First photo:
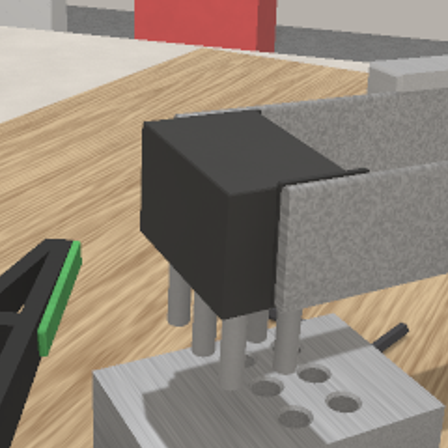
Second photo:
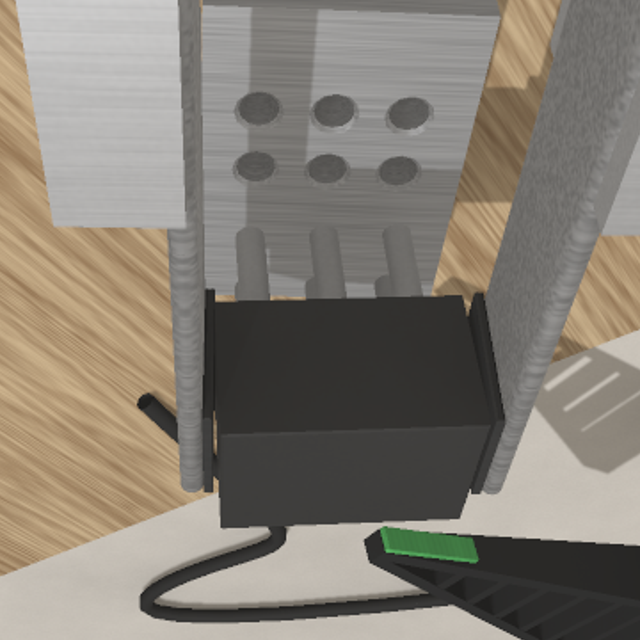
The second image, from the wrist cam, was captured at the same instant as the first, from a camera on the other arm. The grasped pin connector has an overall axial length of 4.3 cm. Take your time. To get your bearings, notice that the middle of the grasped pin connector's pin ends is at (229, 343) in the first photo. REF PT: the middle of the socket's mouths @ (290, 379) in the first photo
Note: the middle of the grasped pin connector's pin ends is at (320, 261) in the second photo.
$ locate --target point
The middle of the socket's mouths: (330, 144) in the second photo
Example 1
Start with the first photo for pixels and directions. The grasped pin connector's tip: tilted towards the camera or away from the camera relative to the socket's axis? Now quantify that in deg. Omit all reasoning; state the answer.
3° away
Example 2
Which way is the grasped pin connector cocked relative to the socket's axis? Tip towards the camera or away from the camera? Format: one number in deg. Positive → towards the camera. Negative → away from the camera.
-3
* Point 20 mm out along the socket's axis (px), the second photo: (337, 231)
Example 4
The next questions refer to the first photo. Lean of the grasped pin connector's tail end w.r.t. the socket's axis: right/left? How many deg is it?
1° right
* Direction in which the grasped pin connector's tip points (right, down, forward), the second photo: [-0.07, -0.81, 0.59]
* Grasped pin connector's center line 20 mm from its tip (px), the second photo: (332, 354)
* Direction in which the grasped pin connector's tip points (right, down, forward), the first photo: [-0.09, 0.92, 0.38]
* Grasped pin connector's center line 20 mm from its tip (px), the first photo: (235, 257)
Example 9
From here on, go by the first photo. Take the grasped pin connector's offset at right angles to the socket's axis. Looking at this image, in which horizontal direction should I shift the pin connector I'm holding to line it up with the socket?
To the right.
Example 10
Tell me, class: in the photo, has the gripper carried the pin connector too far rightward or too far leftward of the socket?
It has carried it too far leftward.
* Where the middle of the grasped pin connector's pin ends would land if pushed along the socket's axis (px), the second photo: (317, 210)
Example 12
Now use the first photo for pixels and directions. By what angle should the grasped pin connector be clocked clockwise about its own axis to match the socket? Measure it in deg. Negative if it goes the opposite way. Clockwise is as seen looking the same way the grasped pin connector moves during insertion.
1
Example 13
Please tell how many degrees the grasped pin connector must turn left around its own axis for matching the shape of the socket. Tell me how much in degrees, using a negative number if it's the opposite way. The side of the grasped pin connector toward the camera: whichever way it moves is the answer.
1
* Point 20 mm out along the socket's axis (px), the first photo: (295, 297)
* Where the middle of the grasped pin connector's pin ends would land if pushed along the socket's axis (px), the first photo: (227, 394)
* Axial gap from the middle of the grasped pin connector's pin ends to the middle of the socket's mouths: 12.2 mm
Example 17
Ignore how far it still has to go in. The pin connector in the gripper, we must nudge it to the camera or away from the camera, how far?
Away from the camera, 6.7 mm.
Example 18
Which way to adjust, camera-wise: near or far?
Far.
